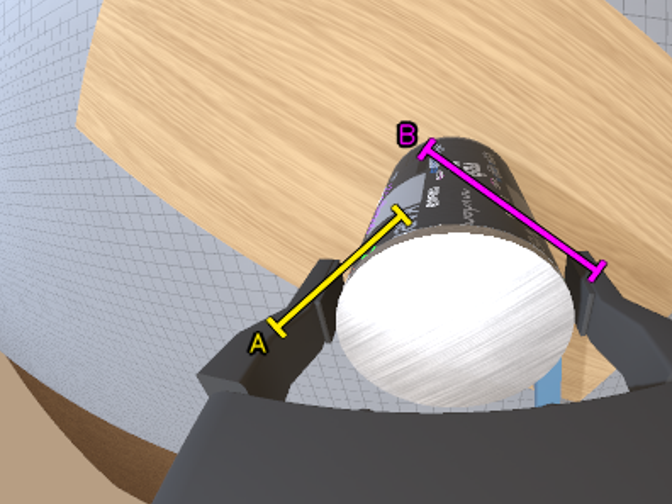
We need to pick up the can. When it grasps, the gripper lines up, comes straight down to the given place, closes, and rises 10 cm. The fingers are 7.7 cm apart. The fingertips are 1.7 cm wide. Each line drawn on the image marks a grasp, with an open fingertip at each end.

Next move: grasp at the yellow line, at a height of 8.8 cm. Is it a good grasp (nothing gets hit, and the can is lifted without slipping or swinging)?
No.
